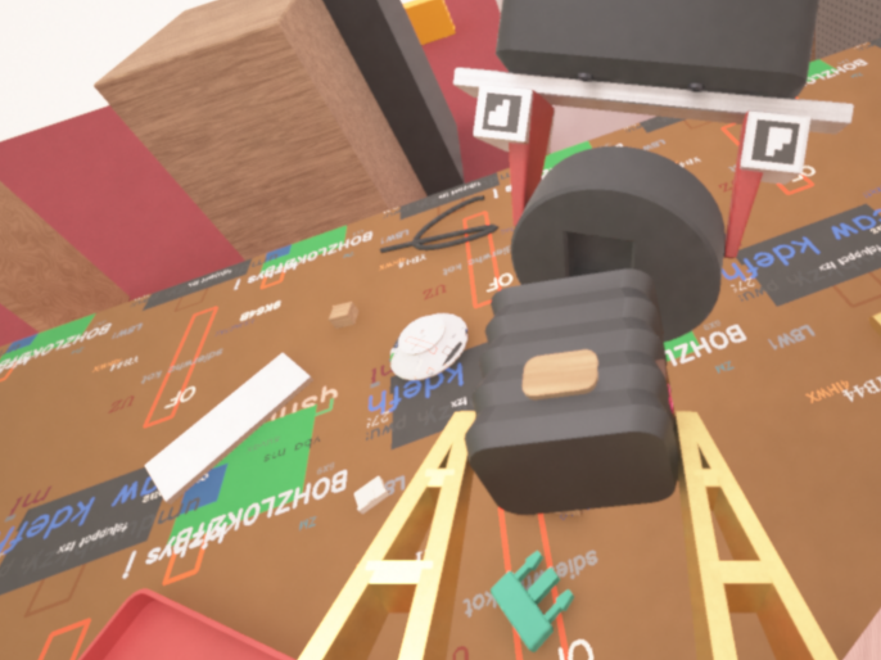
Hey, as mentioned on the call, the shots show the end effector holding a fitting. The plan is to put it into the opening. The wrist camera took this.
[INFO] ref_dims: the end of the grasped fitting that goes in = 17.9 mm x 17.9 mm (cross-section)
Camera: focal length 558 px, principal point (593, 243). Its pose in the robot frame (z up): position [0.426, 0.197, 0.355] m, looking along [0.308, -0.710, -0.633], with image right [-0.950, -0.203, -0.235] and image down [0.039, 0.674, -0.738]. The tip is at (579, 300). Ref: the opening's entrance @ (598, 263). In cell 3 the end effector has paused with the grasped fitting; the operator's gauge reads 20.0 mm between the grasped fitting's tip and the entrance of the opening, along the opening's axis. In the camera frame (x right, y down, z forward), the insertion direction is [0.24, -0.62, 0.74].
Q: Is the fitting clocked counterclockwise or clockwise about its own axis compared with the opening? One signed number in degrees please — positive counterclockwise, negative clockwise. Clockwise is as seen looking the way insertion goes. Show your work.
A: Across its tip, its midline runs from (549, 304) to (610, 295)
Matched to the opening, that would run from (548, 300) to (611, 300)
So it's rolled about 11° counterclockwise
Answer: 11

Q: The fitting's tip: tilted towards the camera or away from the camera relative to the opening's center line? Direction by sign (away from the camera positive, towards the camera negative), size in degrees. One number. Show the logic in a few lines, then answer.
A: If it were straight, the fitting would be seen about 48° from end-on
It's seen about 45° from end-on
Its back end leans 48 - 45 = 3° towards the camera, so its tip points away from the camera
Answer: 3

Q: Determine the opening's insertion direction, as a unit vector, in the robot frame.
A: [-0.02, -1.00, -0.07]

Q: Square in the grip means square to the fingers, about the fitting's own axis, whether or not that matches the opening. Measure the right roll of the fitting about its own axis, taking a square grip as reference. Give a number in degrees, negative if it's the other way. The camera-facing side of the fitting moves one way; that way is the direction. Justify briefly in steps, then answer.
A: Across its tip, its midline runs from (549, 304) to (610, 295)
Square in the fingers, that would run from (548, 300) to (611, 300)
So it's rolled about 12° left
Answer: -12

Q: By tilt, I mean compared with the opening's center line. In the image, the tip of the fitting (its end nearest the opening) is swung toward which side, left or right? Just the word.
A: left

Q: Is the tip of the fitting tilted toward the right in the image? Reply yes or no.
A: no

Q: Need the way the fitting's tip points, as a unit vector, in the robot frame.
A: [0.21, -0.98, -0.02]

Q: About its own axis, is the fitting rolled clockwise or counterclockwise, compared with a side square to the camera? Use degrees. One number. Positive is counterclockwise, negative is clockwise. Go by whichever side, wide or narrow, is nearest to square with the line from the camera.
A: 14

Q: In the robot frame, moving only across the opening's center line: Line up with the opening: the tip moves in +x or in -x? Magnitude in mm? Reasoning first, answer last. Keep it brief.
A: Move right ≈ 1.6 mm, along [-0.89, 0.05, -0.46]
Move away from the camera ≈ 3.9 mm, along [0.46, 0.05, -0.89]
x: 1.6 × -0.89 + 3.9 × 0.46 = 0.4 mm
Answer: 0.4 mm +x

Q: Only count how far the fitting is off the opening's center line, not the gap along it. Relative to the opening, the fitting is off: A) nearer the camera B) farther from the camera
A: A

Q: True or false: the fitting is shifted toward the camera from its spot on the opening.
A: True
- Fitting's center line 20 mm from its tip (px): (578, 359)
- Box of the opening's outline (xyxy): [566, 233, 631, 292]
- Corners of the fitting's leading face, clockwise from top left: (540, 282), (604, 272), (616, 317), (556, 325)
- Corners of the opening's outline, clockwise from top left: (566, 233), (631, 243), (629, 292), (568, 282)
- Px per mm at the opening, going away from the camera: 2.4
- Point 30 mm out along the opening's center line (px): (572, 338)
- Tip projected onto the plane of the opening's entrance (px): (597, 253)
